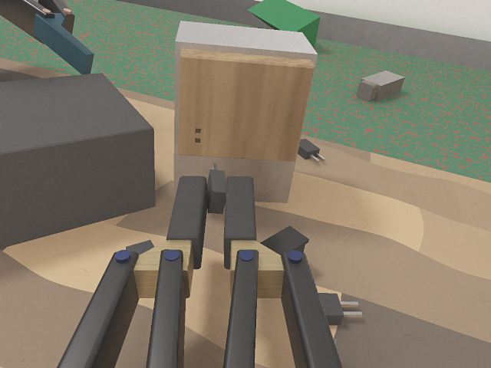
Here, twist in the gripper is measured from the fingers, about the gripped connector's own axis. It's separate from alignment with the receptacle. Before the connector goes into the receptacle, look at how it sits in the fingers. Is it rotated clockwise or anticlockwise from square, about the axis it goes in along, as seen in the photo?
It's rotated clockwise from square.
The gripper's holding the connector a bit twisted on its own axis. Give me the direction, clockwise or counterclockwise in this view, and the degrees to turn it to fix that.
Counterclockwise, 12°
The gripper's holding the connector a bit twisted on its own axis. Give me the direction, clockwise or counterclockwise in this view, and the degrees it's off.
Clockwise, 12°
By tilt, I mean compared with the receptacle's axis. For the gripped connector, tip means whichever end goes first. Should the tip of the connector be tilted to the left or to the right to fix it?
The tip should be tilted to the right.
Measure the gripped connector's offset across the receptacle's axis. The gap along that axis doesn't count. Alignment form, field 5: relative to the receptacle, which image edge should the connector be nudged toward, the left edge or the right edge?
Left edge
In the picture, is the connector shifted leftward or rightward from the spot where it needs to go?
It's shifted rightward.
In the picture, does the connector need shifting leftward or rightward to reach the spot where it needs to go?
It needs shifting leftward.
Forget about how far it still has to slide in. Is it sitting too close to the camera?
No
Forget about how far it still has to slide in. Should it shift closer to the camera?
Yes
